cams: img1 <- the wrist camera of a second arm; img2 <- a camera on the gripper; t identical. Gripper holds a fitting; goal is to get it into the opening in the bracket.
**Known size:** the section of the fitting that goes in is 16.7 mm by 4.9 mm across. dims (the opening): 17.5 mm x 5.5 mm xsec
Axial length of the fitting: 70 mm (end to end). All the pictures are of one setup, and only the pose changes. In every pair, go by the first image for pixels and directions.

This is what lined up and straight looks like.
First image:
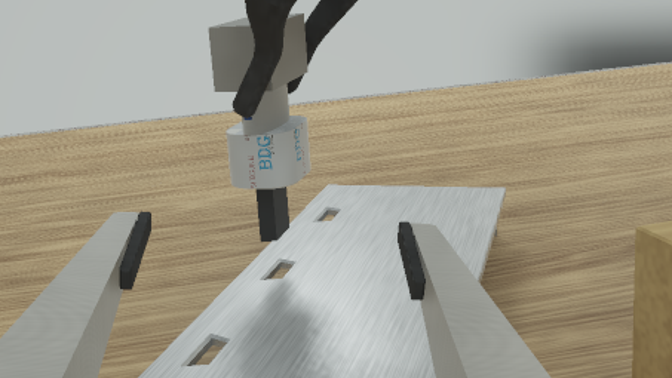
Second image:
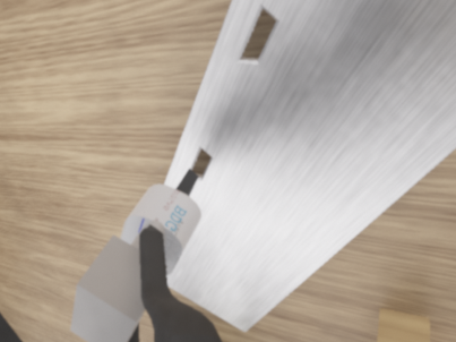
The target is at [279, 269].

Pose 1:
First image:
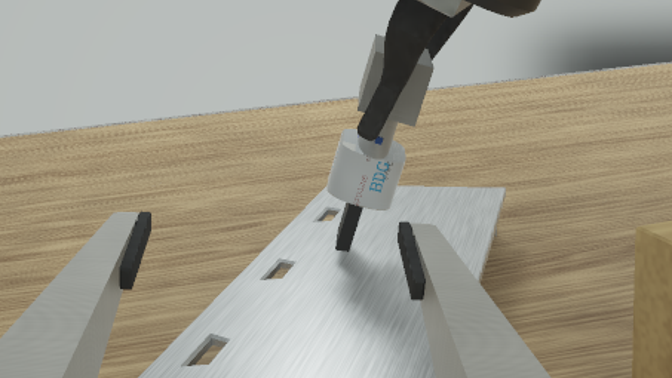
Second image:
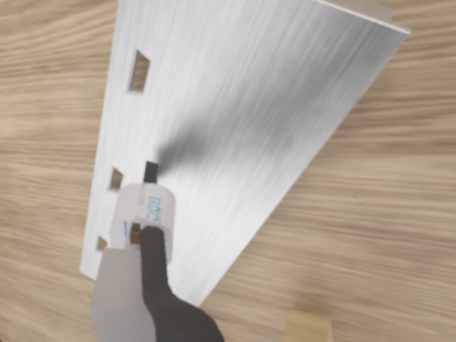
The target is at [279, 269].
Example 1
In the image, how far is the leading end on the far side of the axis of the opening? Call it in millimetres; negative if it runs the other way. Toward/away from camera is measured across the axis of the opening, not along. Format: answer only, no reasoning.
13
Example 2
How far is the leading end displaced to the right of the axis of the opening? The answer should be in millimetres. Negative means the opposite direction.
22
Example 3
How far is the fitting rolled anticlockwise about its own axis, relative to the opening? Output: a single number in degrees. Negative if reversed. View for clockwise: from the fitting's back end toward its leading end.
13
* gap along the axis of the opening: 3 mm

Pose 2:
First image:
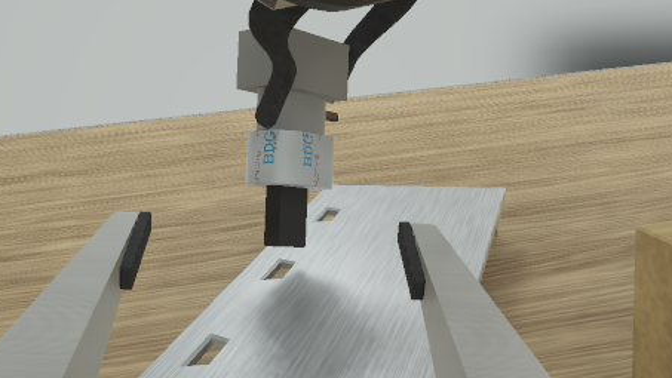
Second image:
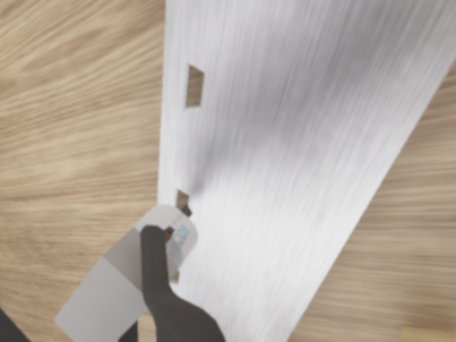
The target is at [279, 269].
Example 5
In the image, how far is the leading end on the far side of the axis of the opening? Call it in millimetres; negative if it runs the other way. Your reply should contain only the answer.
-1
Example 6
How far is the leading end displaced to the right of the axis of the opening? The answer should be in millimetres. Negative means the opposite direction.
3
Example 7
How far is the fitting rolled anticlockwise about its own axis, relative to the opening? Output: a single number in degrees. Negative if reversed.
-24
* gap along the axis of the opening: 8 mm
